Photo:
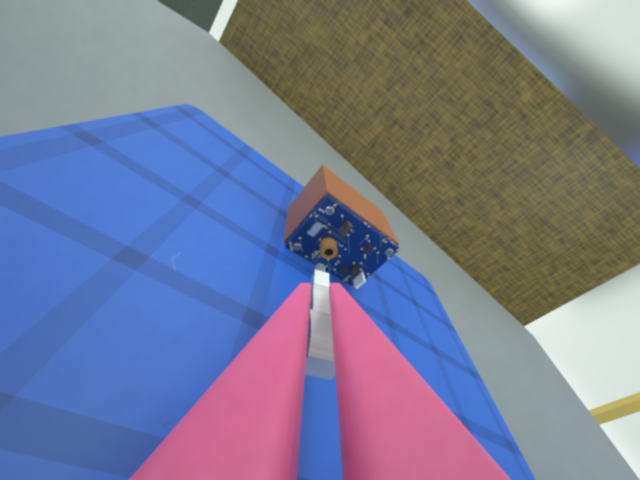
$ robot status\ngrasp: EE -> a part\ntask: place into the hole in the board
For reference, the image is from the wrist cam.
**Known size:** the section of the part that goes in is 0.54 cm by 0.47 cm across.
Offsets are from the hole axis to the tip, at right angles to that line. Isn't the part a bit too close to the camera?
Yes

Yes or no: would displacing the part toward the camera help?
No

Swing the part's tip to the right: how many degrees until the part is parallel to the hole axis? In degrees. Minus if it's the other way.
-3

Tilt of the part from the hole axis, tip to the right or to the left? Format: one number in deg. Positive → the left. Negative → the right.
-3

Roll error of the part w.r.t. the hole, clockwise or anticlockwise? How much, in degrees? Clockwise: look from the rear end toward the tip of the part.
Can't tell exactly from this view: probably between 2 degrees clockwise and 32 degrees anticlockwise. I'd look again from closer, or from another side.

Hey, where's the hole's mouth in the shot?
[328, 252]

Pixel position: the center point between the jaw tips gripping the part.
[319, 289]

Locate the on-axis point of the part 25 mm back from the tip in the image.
[320, 300]

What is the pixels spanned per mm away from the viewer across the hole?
1.3

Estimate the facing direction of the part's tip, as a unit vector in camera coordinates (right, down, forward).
[0.00, -0.56, 0.83]

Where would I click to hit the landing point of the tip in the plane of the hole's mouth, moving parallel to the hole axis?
[318, 247]
